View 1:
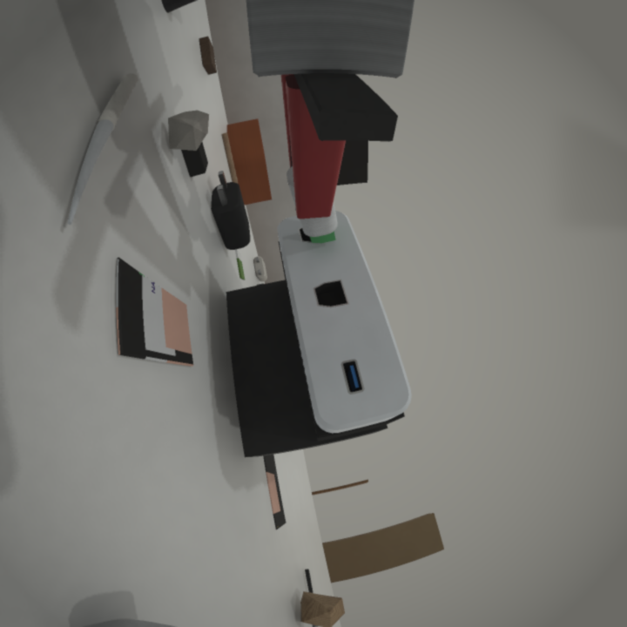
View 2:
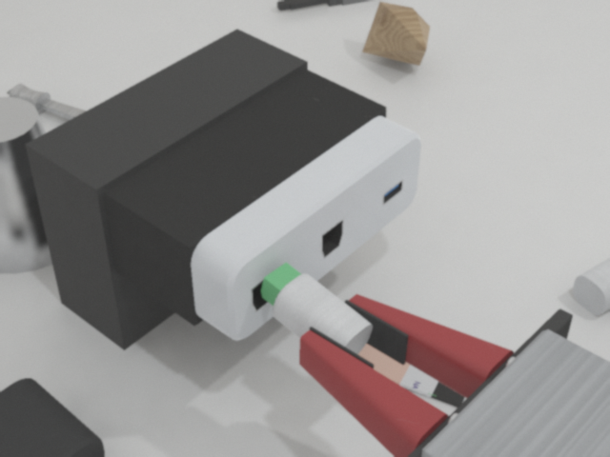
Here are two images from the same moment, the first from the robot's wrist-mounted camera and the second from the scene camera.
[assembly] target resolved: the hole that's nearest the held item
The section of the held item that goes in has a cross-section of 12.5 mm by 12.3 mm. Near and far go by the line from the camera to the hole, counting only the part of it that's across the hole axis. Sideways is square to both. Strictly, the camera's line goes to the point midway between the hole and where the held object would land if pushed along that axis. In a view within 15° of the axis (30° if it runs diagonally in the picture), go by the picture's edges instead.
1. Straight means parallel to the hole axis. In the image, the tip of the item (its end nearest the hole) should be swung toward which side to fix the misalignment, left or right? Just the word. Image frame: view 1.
left

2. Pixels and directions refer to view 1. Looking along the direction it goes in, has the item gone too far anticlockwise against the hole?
No

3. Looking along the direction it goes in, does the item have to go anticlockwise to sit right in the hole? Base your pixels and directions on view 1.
Yes

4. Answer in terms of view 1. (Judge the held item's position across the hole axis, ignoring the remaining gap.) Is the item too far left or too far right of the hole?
right

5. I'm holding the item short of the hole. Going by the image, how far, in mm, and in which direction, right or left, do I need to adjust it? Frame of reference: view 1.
5.2 mm, left

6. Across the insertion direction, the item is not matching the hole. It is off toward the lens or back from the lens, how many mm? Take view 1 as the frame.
Toward the lens, 2.3 mm.
